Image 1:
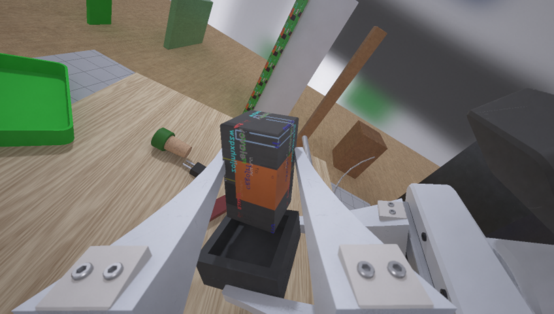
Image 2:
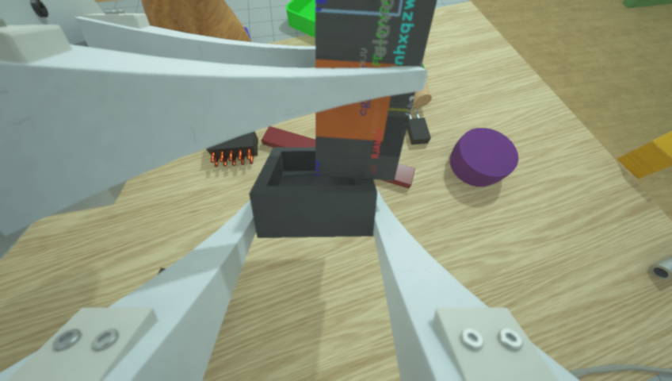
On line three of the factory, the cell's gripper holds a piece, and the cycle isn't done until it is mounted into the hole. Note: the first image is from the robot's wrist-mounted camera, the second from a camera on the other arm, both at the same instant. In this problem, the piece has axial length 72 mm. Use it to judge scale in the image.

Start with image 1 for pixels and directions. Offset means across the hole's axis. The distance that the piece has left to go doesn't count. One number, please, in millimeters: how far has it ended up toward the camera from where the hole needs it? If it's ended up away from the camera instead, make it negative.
-17.6 mm
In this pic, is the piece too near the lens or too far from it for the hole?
Too far
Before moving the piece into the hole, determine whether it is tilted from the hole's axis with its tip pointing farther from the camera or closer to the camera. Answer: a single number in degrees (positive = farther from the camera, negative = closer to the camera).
2.6
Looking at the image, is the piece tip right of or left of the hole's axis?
right
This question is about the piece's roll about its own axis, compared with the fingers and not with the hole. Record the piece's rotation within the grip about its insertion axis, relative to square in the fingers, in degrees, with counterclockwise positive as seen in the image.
-22.6°
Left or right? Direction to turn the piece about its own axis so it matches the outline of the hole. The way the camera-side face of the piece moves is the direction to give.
right
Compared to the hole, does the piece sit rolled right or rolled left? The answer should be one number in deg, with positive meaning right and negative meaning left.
-4.4
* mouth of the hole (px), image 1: x=251, y=233
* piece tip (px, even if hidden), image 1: x=260, y=209
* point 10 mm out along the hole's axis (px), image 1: x=248, y=222
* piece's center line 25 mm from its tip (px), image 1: x=261, y=182
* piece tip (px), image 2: x=354, y=158
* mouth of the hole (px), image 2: x=316, y=165
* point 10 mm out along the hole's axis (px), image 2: x=315, y=148
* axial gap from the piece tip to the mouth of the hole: 4.2 mm
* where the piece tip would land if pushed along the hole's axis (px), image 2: x=354, y=165
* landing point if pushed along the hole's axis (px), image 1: x=261, y=213
